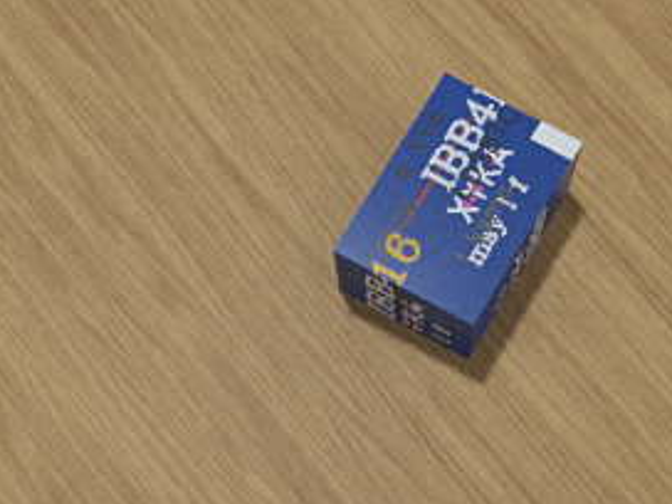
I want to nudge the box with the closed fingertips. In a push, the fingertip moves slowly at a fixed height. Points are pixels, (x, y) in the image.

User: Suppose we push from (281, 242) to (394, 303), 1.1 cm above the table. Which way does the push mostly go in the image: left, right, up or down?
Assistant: right

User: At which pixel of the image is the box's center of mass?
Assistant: (456, 218)

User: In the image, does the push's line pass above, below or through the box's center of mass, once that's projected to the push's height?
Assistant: Below it

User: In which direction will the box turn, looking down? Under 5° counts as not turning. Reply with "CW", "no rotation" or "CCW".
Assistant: CCW
